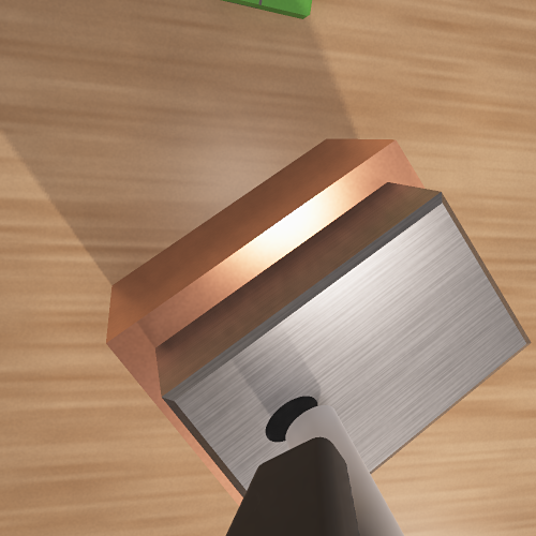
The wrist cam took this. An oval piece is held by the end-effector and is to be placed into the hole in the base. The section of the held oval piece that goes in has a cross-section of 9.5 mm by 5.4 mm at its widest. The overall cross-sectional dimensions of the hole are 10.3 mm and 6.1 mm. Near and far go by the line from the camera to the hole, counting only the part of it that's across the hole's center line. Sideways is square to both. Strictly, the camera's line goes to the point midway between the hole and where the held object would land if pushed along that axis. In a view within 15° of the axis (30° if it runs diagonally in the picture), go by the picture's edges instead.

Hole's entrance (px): (291, 418)
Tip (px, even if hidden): (310, 424)
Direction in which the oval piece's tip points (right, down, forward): [-0.27, -0.13, 0.96]
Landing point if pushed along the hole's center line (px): (307, 420)
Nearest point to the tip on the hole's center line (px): (294, 423)
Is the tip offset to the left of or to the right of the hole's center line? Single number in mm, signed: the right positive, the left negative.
2.1
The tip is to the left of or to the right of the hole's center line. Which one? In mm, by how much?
Right, 2.1 mm
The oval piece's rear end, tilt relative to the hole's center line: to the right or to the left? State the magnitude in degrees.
Left, 4 degrees
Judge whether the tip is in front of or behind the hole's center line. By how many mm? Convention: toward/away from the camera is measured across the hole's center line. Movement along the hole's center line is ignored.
Behind, 1.9 mm
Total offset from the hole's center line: 2.8 mm
